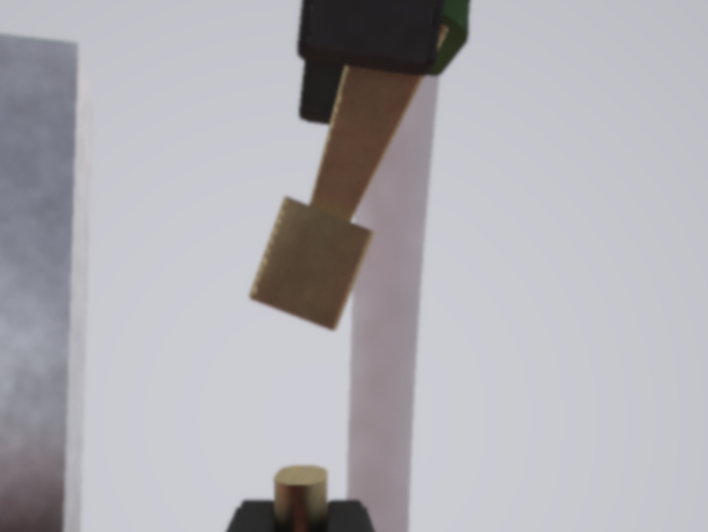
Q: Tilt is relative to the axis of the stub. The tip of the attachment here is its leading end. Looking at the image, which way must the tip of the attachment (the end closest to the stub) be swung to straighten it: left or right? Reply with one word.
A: right
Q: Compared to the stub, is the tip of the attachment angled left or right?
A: Left.
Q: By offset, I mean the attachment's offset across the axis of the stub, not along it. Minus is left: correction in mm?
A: 1 mm
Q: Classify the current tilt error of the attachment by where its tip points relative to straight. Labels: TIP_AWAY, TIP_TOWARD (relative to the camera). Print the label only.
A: TIP_AWAY
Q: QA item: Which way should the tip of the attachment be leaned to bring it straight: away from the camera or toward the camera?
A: The tip should be leaned 2° toward the camera.
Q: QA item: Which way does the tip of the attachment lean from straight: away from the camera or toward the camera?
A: The tip leans 2° away from the camera.
